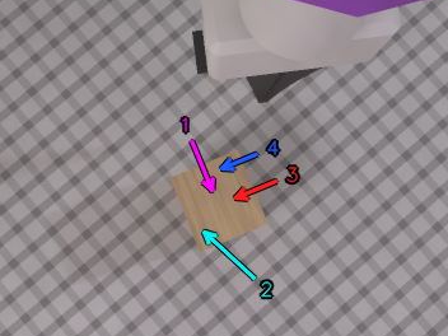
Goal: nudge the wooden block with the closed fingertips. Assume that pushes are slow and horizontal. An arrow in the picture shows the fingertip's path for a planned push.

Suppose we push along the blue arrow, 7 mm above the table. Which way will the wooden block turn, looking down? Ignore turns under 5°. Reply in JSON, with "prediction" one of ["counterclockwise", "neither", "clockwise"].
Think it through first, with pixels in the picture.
The push goes from (256, 154) to (222, 168).
In the picture, it goes mostly left.
The center of mass is at (218, 203).
The push's line passes above the center of mass.
Pushing left, above the center of mass, turns it counterclockwise.
Answer: {"prediction": "counterclockwise"}
